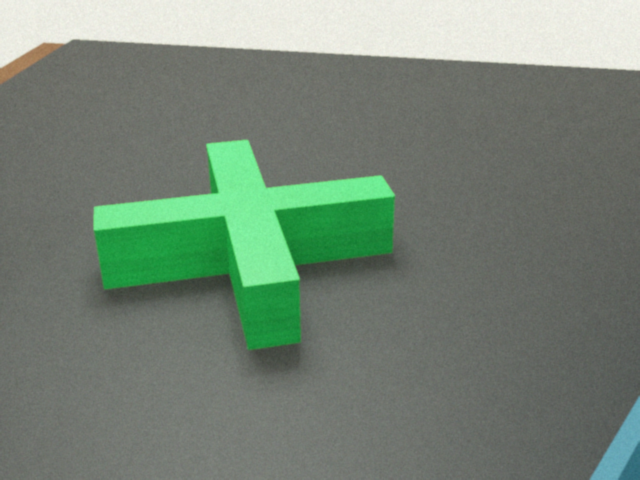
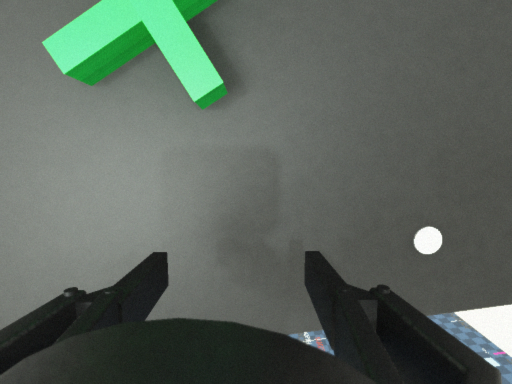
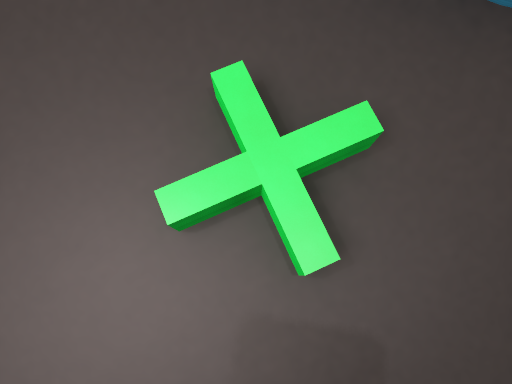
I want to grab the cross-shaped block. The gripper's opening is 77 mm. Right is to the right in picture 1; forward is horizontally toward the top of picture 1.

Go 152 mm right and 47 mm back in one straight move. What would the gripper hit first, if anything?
Nothing
